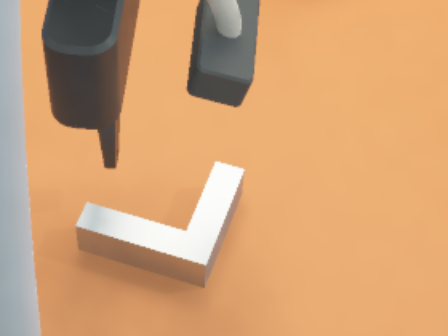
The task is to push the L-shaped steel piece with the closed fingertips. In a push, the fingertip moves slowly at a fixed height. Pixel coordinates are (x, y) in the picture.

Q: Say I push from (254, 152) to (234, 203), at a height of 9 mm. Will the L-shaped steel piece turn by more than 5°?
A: Yes
